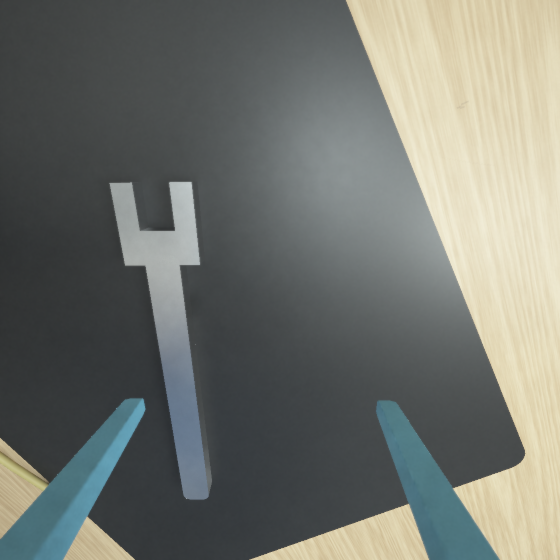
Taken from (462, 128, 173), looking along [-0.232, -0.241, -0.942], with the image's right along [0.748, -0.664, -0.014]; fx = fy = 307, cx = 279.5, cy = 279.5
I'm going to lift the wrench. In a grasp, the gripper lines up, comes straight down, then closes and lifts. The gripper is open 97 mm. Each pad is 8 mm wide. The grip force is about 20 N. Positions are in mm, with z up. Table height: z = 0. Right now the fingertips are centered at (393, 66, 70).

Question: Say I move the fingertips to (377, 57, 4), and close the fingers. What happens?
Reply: A finger hits the wrench on the way in.
